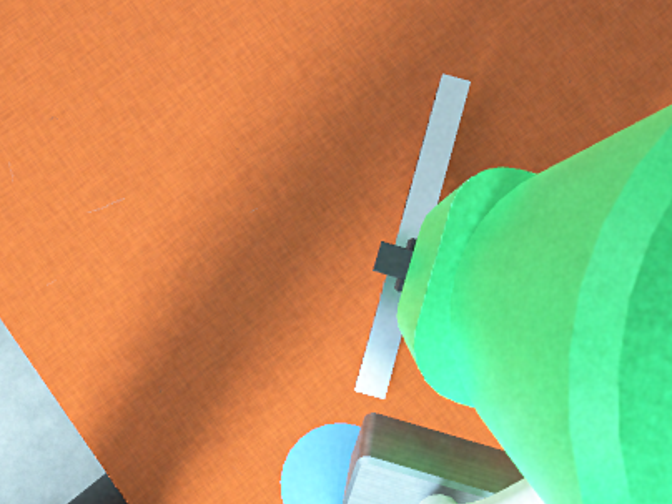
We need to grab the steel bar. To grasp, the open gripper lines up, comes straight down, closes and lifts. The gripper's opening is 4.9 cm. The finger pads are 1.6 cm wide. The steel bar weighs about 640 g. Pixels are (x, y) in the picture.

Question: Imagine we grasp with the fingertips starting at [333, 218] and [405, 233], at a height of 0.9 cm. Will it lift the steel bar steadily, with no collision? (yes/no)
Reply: no
